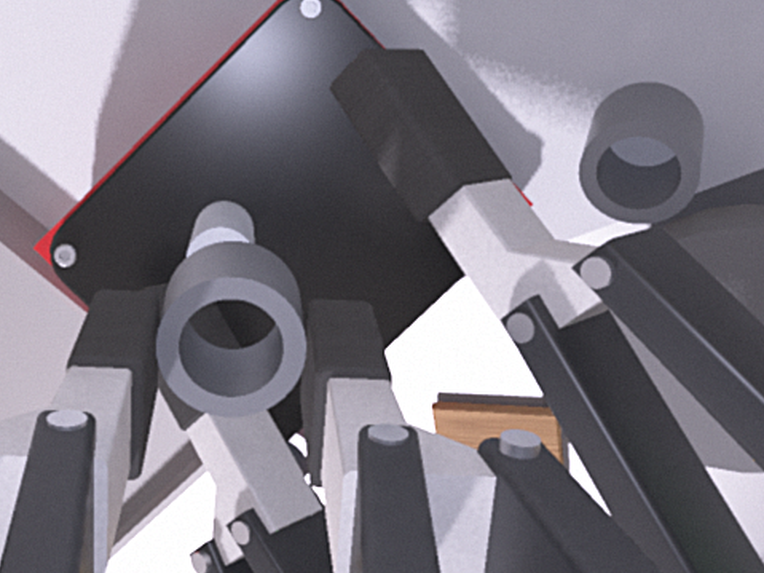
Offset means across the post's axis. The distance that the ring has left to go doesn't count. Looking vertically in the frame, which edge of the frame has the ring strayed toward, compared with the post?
The bottom edge

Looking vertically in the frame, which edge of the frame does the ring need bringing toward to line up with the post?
The top edge

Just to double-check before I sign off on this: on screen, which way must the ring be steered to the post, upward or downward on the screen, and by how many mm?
Upward, 3.1 mm

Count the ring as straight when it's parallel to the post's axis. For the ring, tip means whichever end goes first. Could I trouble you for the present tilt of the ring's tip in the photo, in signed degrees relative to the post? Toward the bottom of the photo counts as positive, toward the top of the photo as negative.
-7°

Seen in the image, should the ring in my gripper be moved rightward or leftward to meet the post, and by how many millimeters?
Leftward, 2.6 mm

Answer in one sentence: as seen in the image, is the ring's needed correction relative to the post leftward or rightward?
Its needed correction is leftward.
